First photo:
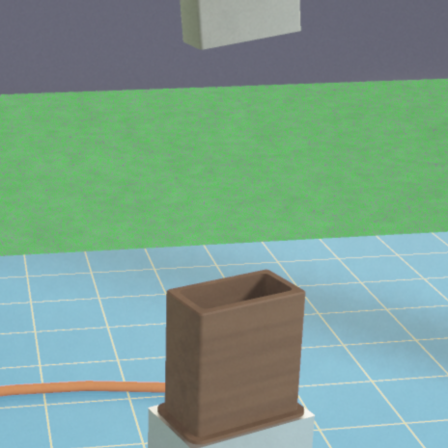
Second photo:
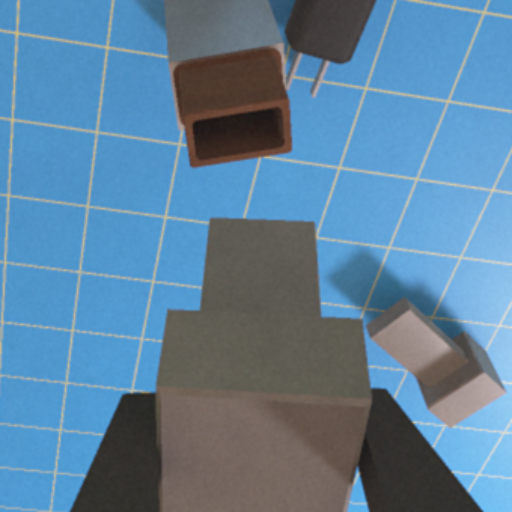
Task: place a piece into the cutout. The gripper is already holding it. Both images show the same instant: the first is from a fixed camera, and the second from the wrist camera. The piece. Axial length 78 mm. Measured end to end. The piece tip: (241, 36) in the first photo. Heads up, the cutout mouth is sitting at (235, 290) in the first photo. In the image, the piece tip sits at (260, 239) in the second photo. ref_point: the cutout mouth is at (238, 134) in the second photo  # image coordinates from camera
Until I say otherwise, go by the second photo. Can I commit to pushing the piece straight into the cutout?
No. Swing the piece's back end 7° to the right, pivoting on its tip. Roll it 8° anticlockwise, as seen from its back end. Shift the piece 2.3 mm away from the viewer. Then push it straight in.
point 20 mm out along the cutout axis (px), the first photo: (238, 219)
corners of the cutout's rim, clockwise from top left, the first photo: (176, 290), (265, 272), (294, 289), (203, 309)
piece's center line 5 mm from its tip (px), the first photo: (240, 15)
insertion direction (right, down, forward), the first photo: [0.01, 0.93, 0.37]
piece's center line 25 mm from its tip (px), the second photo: (259, 298)
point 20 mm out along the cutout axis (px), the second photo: (244, 163)
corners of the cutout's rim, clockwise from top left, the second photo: (191, 121), (282, 106), (284, 147), (196, 161)
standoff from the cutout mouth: 66.7 mm
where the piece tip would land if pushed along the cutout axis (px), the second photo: (237, 127)
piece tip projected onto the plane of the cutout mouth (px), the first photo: (231, 287)
